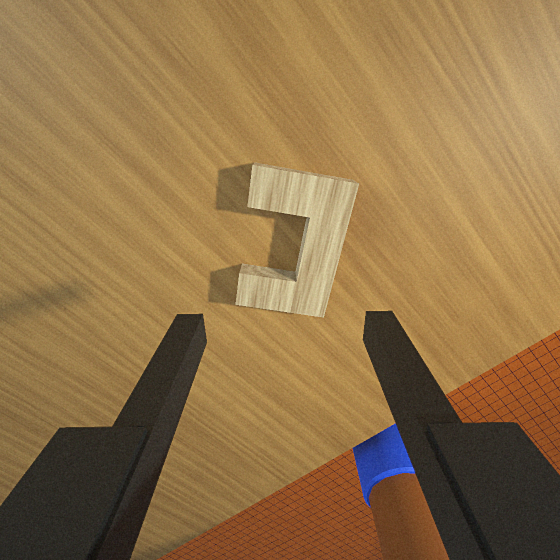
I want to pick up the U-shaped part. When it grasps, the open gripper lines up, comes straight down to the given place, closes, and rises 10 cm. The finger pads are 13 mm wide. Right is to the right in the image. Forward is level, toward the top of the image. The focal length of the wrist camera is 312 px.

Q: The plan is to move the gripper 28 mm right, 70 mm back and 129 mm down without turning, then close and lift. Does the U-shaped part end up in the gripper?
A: No.

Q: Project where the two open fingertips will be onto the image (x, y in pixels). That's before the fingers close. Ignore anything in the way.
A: (279, 311) and (351, 310)

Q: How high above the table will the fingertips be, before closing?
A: 9 mm
